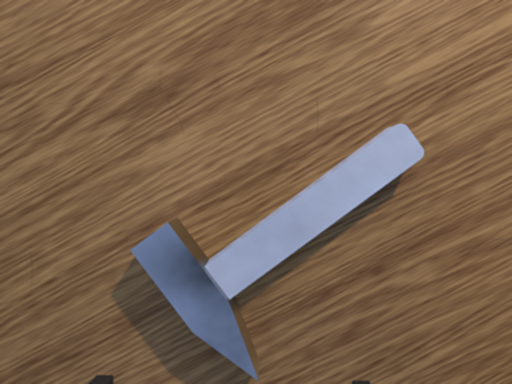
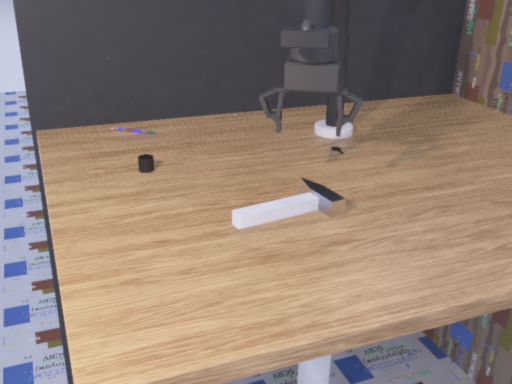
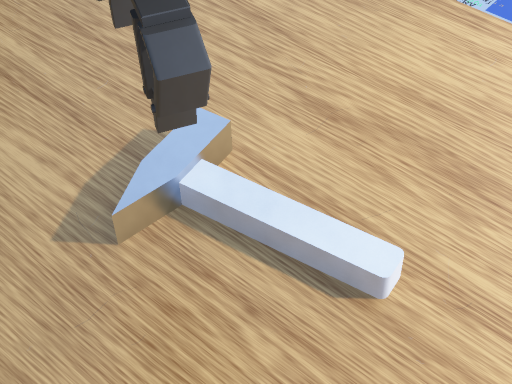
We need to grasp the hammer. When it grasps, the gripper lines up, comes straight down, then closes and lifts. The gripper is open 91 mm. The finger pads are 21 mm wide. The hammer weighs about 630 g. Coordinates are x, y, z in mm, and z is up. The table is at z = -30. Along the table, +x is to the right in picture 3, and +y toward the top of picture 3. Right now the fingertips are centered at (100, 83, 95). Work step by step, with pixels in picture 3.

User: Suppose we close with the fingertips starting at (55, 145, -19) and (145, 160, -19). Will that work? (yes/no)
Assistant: Open fingertips: (115, 142) and (240, 126)
Their height above the table: 11 mm
Way in: clear.
The fingers overlap it by 18 mm from their tips.
They meet a corner or a slope.
That's too steep for friction to hold.
Answer: no
